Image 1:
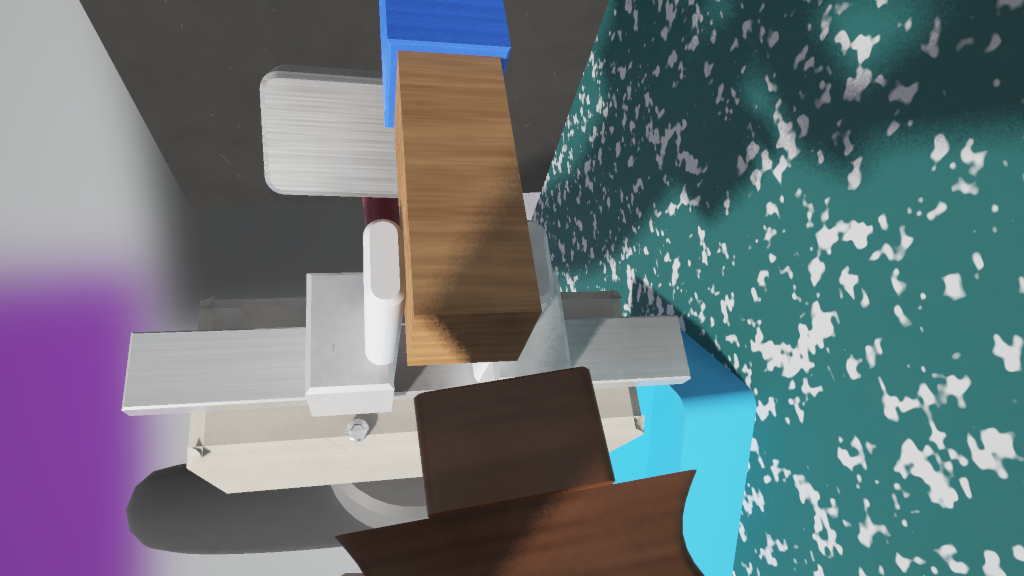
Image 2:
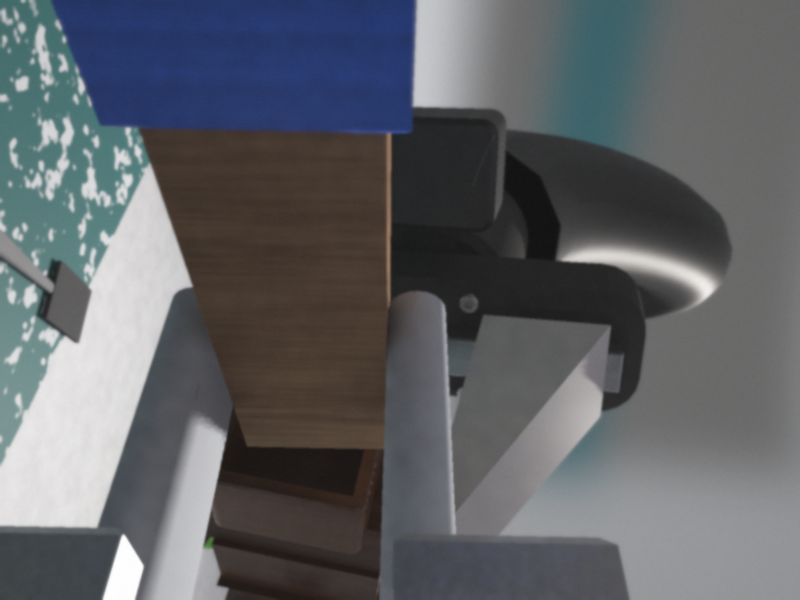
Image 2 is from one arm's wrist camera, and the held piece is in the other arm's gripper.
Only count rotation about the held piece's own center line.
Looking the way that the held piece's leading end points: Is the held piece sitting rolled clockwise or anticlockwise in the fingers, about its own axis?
Clockwise
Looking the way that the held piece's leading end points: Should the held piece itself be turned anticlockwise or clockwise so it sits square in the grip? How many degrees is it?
2 degrees anticlockwise
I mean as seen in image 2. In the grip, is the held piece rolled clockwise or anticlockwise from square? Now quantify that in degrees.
2 degrees anticlockwise
